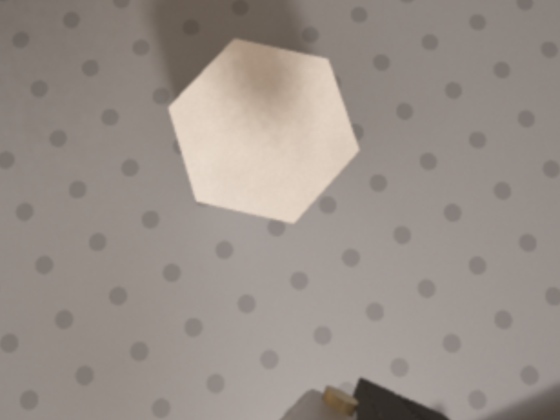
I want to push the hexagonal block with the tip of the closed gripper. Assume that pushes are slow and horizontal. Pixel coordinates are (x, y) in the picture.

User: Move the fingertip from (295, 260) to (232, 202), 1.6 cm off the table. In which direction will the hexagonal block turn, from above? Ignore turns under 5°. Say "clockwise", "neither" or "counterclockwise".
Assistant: clockwise
